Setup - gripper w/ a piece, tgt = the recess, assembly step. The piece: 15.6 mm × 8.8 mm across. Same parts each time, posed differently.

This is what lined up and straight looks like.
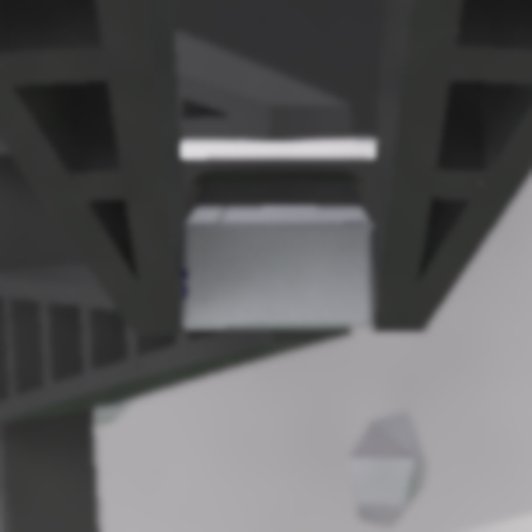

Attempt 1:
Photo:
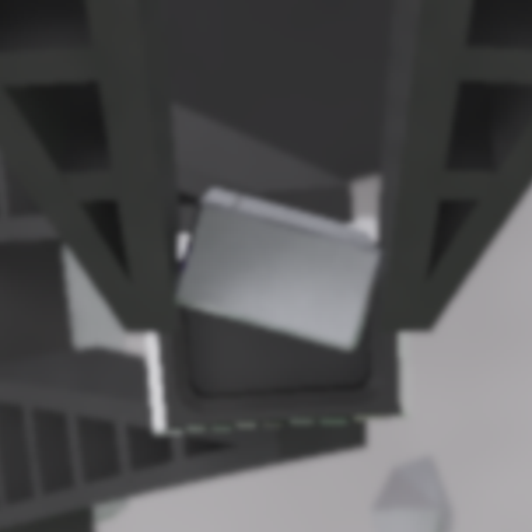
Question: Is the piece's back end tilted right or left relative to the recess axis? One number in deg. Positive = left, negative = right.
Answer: 0
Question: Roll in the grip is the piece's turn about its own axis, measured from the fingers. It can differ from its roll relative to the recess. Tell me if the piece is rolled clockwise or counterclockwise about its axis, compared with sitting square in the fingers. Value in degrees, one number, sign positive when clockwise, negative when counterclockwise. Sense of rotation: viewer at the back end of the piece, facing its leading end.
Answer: 16
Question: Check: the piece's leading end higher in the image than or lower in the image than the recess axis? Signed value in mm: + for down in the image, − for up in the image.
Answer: -9.1
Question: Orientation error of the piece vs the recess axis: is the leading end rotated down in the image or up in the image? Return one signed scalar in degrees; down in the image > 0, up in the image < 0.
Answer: 0
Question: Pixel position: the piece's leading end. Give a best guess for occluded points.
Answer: (277, 253)
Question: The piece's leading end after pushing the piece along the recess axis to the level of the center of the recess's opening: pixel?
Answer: (277, 250)
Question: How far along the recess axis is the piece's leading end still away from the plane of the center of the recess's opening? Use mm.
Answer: Hard to tell when looking along the axis: about 0 to 12 mm. A side view would help.

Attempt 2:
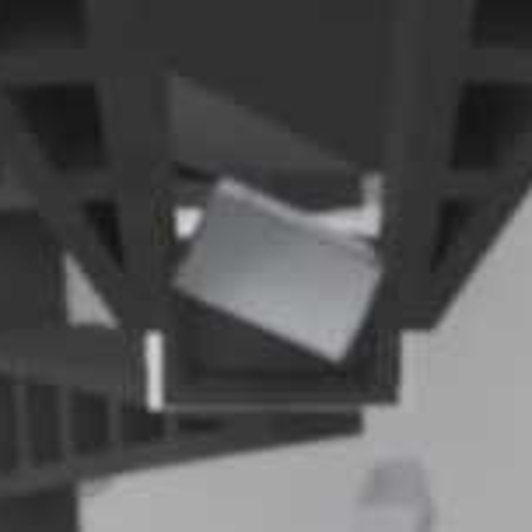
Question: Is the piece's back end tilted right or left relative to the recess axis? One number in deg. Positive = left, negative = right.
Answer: 0
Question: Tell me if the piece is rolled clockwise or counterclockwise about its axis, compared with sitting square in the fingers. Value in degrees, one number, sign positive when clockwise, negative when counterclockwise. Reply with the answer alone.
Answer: 26
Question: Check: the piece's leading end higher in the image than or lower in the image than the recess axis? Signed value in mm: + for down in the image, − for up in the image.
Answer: -7.1
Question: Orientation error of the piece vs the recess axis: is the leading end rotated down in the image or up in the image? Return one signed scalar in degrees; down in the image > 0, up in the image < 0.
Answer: 0
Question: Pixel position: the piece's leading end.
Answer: (278, 252)
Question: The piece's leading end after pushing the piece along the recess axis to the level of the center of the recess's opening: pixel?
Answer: (278, 250)
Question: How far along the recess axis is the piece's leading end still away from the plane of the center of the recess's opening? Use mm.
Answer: Hard to tell when looking along the axis: about 0 to 11 mm. A side view would help.

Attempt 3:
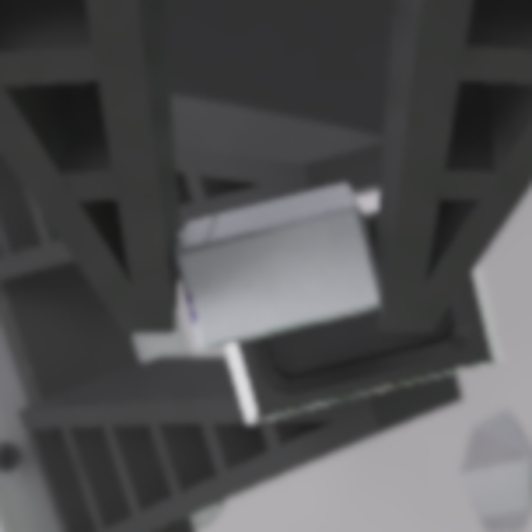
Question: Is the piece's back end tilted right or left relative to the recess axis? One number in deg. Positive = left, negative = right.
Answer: 0
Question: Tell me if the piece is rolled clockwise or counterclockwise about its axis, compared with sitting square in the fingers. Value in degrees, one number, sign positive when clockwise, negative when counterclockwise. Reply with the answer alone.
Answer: -14
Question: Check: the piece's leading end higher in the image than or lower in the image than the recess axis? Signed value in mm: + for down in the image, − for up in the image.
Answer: -6.1
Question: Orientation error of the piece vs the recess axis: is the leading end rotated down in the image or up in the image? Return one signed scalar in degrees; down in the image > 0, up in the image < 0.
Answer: -2
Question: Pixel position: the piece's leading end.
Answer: (278, 245)
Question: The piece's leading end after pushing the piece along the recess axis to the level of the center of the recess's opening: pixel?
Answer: (278, 245)
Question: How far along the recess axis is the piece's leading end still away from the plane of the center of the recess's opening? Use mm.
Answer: Hard to tell when looking along the axis: about 0 to 9 mm. A side view would help.

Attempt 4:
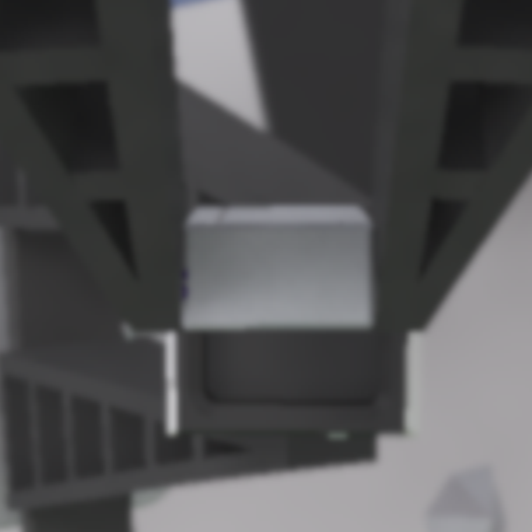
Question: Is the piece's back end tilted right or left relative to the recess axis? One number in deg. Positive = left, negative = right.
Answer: -4
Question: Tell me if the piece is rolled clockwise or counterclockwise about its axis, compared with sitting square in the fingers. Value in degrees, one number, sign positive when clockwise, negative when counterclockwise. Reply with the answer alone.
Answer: 0
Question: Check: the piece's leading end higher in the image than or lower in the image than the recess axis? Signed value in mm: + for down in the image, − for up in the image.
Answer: -11.2
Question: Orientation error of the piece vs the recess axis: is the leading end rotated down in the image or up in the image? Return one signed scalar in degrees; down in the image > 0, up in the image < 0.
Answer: 0
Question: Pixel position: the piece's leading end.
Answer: (278, 252)
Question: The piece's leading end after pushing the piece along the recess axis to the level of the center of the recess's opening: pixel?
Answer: (283, 245)
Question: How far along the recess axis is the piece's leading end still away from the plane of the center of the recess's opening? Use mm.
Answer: Hard to tell when looking along the axis: about 0 to 16 mm. A side view would help.

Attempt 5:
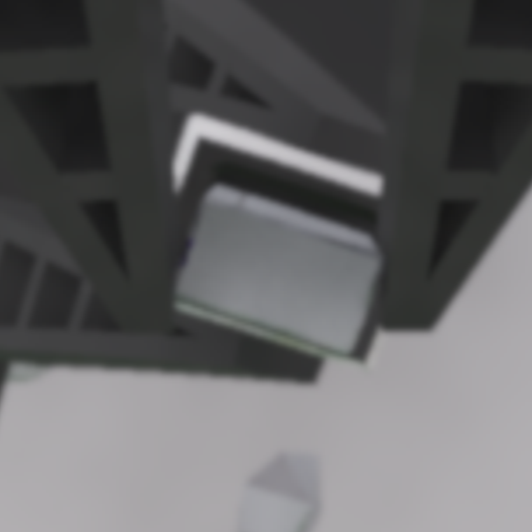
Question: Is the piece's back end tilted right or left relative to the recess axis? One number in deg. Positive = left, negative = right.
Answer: 0
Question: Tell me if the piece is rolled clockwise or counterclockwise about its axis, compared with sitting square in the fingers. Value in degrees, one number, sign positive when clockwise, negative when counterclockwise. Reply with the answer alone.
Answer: 19
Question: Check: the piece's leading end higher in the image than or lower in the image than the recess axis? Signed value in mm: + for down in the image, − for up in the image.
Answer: -0.5
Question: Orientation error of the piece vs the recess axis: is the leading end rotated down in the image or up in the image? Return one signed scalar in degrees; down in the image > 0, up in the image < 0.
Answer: 0
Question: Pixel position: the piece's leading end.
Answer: (278, 253)
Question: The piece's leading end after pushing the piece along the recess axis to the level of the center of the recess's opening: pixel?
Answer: (278, 246)
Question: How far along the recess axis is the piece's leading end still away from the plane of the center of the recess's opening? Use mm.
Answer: Hard to tell when looking along the axis: about 1 to 17 mm. A side view would help.

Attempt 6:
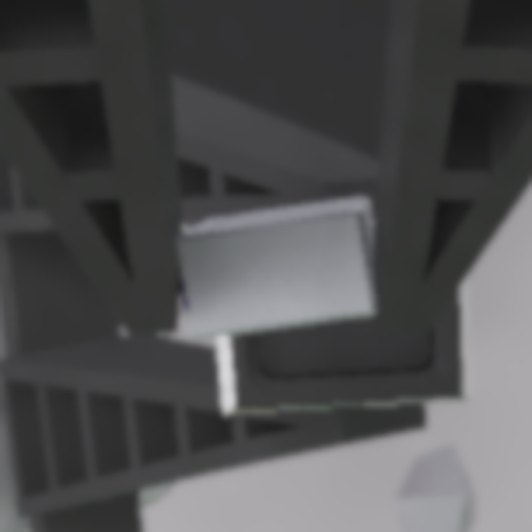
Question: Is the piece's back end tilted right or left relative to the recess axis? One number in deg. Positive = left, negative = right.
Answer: 5
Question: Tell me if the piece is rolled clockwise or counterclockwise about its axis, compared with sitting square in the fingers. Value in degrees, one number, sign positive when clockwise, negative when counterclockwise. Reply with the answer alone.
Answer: -9
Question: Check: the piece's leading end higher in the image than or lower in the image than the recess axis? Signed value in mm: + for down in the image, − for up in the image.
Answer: -8.5
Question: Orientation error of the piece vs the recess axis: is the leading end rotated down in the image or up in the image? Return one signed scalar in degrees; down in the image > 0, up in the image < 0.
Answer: 0
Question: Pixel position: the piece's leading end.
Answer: (293, 252)
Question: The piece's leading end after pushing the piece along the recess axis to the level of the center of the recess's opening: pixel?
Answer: (292, 244)
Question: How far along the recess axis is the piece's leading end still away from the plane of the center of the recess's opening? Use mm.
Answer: Hard to tell when looking along the axis: about 3 to 19 mm. A side view would help.

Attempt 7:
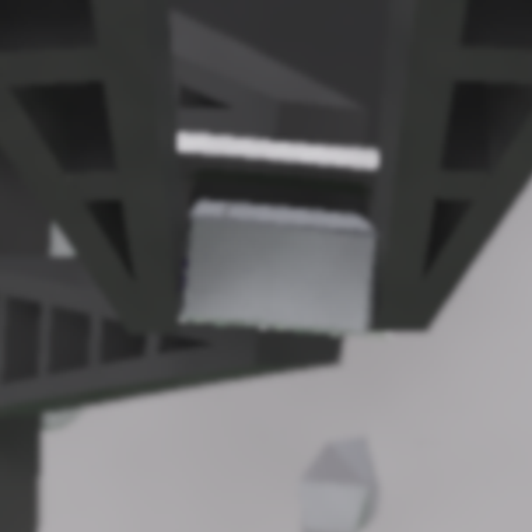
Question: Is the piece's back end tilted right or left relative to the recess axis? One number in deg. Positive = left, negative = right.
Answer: 0
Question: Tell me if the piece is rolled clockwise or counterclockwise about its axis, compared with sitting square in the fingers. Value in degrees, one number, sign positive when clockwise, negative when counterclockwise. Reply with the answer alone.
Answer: 6
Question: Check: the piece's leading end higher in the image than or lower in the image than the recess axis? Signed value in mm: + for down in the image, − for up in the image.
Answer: 0.4
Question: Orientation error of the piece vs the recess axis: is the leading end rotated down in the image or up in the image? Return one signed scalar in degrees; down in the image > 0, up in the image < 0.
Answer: 0
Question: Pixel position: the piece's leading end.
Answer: (275, 253)
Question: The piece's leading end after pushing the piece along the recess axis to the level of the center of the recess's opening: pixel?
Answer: (273, 245)
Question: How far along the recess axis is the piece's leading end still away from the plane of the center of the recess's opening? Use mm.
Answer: Hard to tell when looking along the axis: about 2 to 18 mm. A side view would help.
